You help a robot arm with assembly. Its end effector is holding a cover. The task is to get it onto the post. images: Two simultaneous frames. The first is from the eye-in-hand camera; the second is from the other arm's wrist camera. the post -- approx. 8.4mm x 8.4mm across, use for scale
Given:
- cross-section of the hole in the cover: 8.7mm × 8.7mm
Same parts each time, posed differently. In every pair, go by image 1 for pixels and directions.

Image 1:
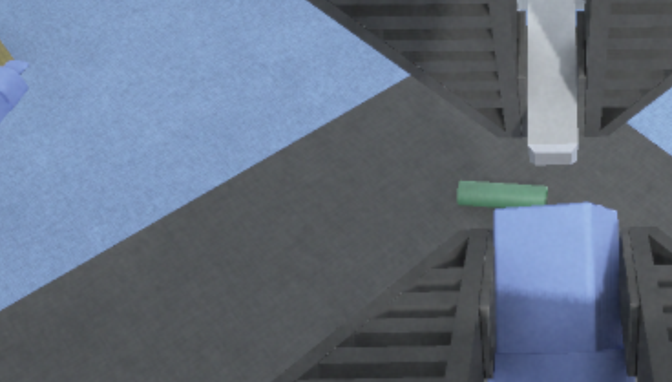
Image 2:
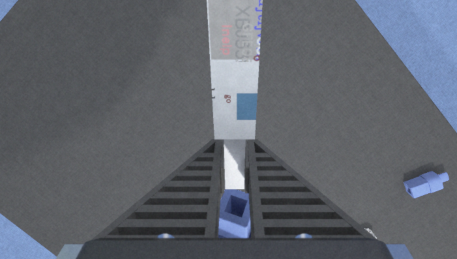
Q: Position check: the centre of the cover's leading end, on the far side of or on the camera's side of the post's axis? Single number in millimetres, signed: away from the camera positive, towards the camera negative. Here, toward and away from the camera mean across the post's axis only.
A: -4.6

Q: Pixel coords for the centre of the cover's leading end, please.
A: [557, 210]

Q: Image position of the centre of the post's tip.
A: [553, 158]

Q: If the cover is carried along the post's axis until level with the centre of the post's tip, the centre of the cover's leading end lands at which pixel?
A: [556, 149]

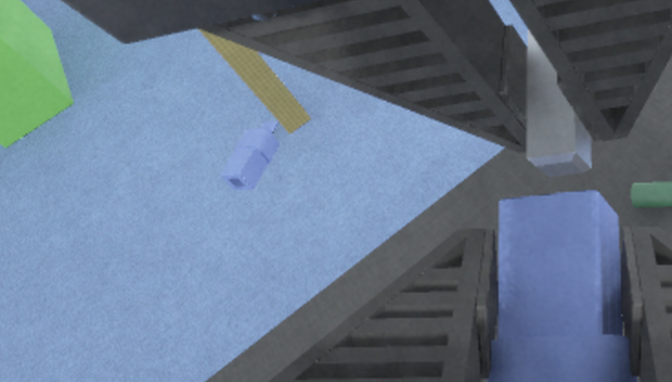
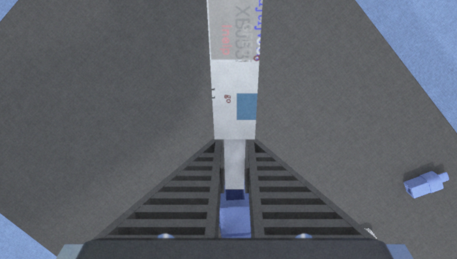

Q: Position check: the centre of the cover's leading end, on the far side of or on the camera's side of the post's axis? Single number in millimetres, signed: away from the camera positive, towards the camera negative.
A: 0.1

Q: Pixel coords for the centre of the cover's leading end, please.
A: [560, 207]

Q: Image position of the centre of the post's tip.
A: [559, 169]

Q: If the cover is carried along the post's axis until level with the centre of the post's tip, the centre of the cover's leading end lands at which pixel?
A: [560, 169]
